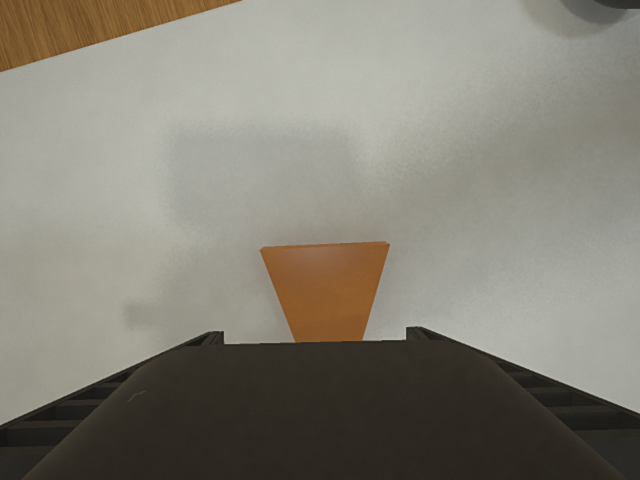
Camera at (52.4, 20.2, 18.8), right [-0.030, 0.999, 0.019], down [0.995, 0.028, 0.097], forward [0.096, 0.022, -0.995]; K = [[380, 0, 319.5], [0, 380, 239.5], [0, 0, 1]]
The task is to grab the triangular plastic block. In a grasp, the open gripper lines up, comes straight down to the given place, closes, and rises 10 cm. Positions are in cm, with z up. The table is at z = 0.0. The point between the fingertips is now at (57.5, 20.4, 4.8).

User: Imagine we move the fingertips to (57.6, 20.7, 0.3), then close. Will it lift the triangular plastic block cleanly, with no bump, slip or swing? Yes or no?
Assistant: Yes

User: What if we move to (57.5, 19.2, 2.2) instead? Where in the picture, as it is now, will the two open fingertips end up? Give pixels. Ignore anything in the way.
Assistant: (209, 317) and (364, 313)

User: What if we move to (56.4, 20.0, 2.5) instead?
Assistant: (228, 296) and (385, 293)

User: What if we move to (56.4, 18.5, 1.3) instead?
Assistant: (200, 289) and (348, 286)

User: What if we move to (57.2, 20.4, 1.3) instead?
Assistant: (241, 306) and (388, 303)

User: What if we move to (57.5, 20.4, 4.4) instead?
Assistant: (226, 334) and (403, 330)

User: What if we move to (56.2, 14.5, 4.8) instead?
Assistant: (66, 303) and (252, 299)

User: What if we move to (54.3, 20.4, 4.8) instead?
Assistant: (224, 256) and (410, 252)

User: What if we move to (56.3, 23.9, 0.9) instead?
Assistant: (317, 287) and (460, 284)
